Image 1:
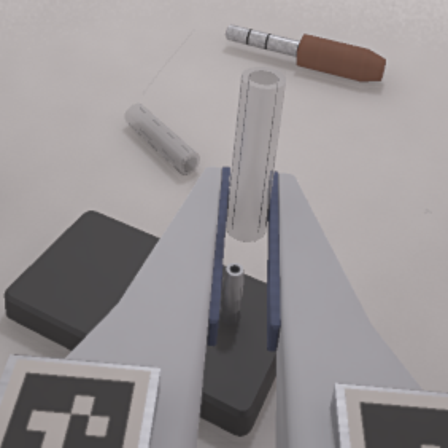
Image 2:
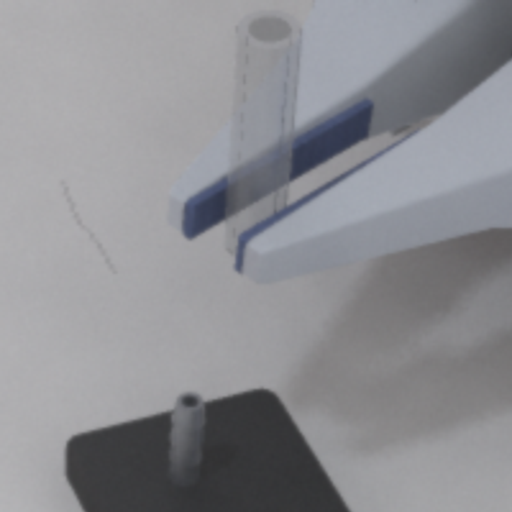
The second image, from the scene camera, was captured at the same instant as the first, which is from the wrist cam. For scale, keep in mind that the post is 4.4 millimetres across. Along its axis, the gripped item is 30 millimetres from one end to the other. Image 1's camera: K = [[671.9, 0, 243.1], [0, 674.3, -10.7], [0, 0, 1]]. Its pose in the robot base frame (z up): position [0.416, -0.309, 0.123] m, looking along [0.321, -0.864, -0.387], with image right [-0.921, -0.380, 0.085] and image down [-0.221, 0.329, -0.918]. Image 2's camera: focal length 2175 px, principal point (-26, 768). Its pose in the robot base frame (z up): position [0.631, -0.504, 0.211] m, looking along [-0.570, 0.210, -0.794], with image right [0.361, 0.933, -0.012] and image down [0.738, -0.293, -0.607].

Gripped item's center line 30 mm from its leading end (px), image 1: (263, 77)
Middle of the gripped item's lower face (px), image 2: (253, 242)
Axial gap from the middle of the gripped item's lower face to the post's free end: 19 mm
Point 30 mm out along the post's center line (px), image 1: (248, 144)
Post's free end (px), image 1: (234, 269)
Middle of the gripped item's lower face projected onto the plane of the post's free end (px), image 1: (236, 310)
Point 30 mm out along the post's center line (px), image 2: (207, 210)
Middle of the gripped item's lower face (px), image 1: (245, 228)
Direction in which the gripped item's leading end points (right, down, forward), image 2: [0.04, 0.59, 0.80]
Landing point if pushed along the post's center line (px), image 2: (240, 362)
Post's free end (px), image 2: (190, 401)
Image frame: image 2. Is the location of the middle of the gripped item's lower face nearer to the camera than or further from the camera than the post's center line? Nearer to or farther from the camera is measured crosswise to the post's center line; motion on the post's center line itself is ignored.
Further
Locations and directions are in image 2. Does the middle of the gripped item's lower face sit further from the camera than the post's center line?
Yes
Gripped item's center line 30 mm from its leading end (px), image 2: (269, 29)
